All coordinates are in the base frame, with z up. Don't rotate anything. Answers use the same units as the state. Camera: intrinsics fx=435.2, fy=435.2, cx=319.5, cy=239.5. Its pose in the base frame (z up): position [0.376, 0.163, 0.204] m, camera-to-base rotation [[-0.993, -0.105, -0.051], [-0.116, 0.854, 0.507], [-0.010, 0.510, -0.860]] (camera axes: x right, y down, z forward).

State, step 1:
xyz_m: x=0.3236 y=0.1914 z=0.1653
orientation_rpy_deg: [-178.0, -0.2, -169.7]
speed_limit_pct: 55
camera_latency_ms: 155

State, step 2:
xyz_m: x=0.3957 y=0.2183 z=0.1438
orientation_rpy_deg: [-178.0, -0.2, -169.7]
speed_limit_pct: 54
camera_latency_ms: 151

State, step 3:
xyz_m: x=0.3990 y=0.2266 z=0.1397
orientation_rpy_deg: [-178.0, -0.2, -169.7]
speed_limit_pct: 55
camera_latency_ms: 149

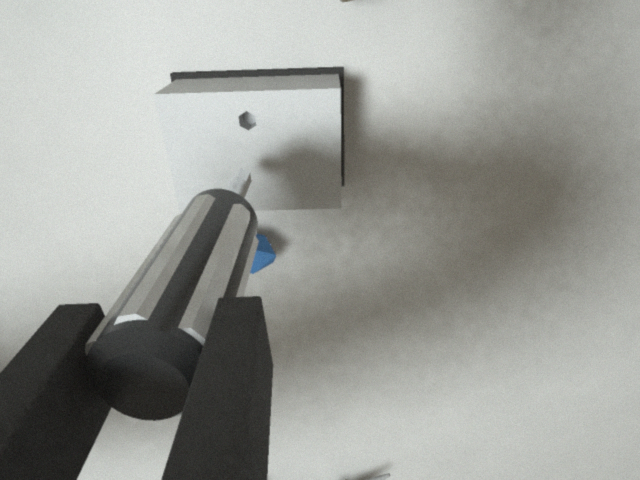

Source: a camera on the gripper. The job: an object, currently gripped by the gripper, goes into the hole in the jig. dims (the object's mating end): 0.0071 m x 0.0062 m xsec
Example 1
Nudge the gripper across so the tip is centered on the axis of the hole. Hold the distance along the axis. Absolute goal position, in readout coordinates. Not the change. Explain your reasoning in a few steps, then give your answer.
Now at x=0.3990 y=0.2266 z=0.1397
Move by x=0.0014 y=-0.0165 z=0.0000
x: 0.3990 + 0.0014 = 0.4004
y: 0.2266 - 0.0165 = 0.2101
z: 0.1397 + 0.0000 = 0.1397
Final answer: x=0.4004 y=0.2101 z=0.1397
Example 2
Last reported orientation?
[-178.0, -0.2, -169.7]
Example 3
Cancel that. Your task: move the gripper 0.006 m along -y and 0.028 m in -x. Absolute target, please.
x=0.3710 y=0.2206 z=0.1397
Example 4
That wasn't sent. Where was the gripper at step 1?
x=0.3236 y=0.1914 z=0.1653
